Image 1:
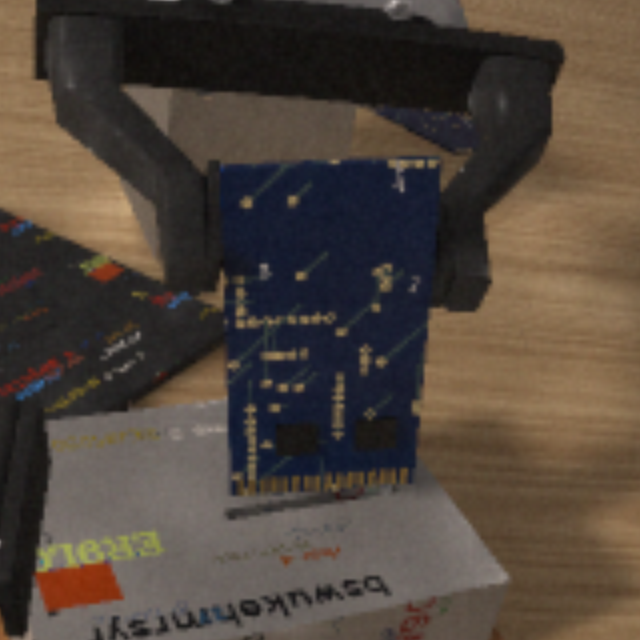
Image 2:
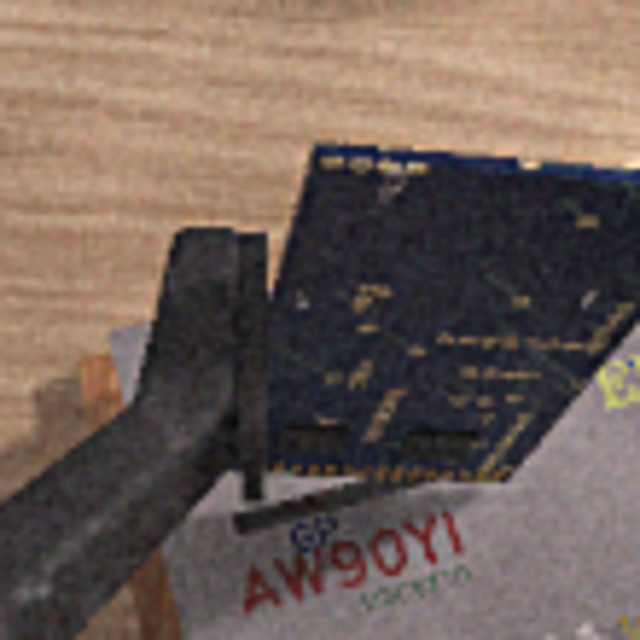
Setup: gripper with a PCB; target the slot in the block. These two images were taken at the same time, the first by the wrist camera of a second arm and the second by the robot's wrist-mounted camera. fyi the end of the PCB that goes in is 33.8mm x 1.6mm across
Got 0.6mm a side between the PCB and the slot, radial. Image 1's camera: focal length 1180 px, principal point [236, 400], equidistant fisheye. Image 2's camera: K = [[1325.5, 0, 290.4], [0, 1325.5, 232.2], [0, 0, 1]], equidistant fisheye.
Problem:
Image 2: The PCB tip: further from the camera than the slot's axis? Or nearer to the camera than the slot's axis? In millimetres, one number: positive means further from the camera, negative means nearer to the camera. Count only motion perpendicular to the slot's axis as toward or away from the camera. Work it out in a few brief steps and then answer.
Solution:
Image 2: tip at [368, 472], slot at [374, 487]
Image 1: tip at [322, 487], slot at [313, 500]
Let g be the gap along the axis, d the offset away from image 2's camera, and s the offset to the right in image 2
s ≈ -1.1 mm
In image 2 it looks 1.5 mm out along the axis: 0.3 g + 0.95 d + 0.01 s = 1.5
In image 1 it looks 2.7 mm out along the axis: 0.77 g - 0.63 d - 0.04 s = 2.7
Solving: g = 3.8 mm, d = 0.4 mm
Answer: 0.4

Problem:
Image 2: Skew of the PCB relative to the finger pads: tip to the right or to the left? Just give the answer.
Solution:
Left

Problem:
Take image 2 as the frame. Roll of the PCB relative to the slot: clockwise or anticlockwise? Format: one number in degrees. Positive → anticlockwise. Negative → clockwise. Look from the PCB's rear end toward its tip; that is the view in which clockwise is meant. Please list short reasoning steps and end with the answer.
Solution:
Across its tip, its midline runs from [225, 466] to [505, 477]
Matched to the slot, that would run from [230, 504] to [497, 441]
So it's rolled about 16° clockwise
Answer: -16

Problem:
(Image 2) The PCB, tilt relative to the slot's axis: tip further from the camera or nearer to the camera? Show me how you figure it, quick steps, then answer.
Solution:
Tip at [368, 472]
50 mm back along its center line: [480, 271]
If it were straight, that would be at [400, 290]
The difference has a component of 35.5 px further from the camera
At about 10.61 px/mm, that's 35.5 / 10.61 = 3.3 mm
Its rear end leans asin(3.3 / 50) = 4° that way, so its tip points nearer to the camera
Answer: Nearer

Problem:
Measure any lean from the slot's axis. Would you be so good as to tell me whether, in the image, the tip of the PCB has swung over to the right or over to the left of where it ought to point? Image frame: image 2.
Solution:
It has swung 7° over to the left.

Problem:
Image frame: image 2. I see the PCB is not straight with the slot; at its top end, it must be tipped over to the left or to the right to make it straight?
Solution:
It must be tipped to the left.

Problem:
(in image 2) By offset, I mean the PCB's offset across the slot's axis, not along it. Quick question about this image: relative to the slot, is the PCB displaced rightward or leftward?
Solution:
It's displaced leftward.

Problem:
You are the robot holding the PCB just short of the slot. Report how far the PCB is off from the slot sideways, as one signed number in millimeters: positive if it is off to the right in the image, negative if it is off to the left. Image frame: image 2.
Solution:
-1.1 mm
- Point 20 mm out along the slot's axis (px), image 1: [330, 414]
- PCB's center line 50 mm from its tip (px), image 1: [329, 253]
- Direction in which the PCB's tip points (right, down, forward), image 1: [0.02, 0.79, 0.62]
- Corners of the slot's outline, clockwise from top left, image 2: [231, 514], [506, 437], [514, 458], [237, 536]
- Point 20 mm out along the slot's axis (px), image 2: [385, 432]
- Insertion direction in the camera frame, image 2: [0.00, 0.47, 0.88]
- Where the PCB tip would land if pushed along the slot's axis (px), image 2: [366, 482]
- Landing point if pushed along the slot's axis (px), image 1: [319, 503]

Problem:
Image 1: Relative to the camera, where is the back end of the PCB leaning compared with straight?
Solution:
Toward the camera

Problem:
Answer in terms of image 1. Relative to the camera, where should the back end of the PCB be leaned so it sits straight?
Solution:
Away from the camera
